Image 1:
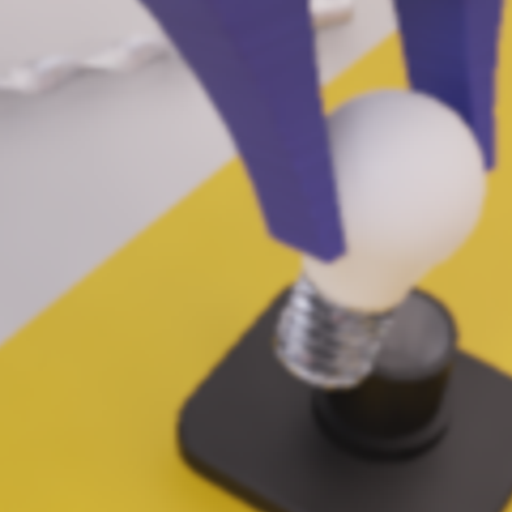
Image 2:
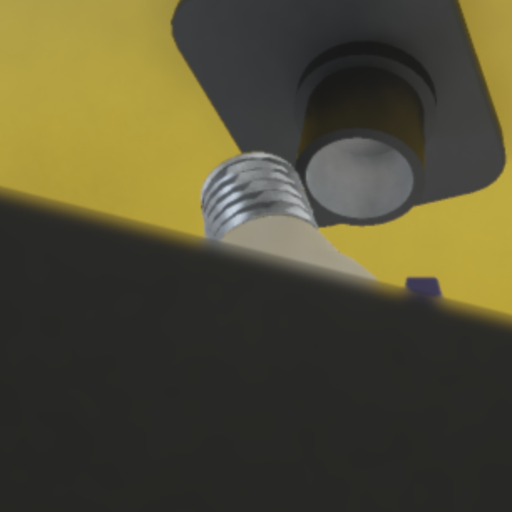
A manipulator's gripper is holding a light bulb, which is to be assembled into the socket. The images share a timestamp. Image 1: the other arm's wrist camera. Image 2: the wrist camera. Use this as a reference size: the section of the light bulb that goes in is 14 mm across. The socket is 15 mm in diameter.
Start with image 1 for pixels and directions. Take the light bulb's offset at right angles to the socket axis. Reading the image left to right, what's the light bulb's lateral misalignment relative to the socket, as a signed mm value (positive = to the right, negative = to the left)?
-10 mm

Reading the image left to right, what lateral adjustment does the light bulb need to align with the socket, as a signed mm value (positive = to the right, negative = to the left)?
+10 mm

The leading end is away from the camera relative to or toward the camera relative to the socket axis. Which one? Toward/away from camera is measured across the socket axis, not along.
Toward

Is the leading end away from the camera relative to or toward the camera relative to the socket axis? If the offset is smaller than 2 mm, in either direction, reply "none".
Toward

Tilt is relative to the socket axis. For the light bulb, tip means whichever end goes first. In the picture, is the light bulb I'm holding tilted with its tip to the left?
Yes

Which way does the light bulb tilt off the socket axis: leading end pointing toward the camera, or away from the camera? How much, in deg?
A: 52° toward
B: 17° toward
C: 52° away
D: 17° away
B

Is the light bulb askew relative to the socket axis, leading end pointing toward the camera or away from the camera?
Toward
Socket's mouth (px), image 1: [398, 329]
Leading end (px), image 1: [320, 356]
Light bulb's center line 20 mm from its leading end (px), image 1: [367, 240]
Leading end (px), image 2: [250, 190]
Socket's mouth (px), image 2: [359, 179]
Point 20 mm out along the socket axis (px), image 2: [349, 293]
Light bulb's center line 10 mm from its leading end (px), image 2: [263, 239]
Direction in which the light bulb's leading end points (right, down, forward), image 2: [-0.30, -0.52, 0.80]
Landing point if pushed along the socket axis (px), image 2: [254, 173]
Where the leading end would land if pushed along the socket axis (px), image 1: [318, 371]
